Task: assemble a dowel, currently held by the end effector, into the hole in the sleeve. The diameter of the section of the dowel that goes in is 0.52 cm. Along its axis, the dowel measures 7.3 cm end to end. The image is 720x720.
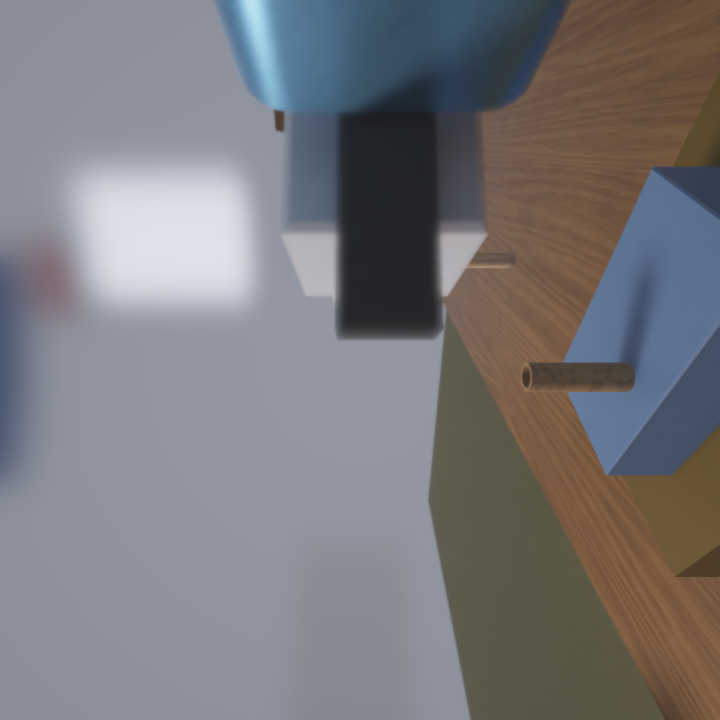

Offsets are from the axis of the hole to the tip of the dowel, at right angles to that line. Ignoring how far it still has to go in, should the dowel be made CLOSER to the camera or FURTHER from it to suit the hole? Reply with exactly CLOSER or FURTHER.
CLOSER
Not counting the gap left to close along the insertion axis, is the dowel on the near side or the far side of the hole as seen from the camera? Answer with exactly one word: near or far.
far
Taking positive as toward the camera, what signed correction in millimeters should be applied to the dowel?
+8.9 mm
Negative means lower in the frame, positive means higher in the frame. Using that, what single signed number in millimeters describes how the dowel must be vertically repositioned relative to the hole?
-39.7 mm
